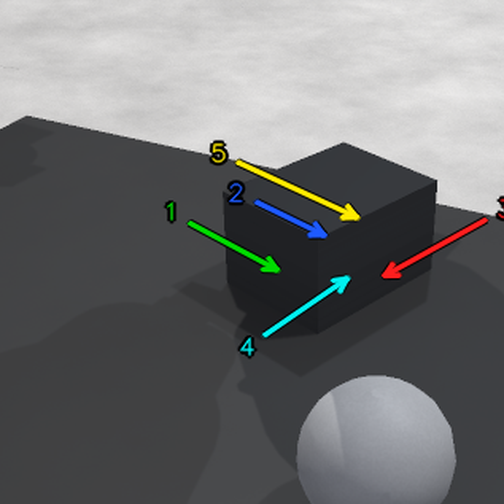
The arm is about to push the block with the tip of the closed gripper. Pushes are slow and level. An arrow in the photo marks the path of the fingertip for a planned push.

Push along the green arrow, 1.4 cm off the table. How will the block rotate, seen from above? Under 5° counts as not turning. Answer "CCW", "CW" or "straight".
CCW
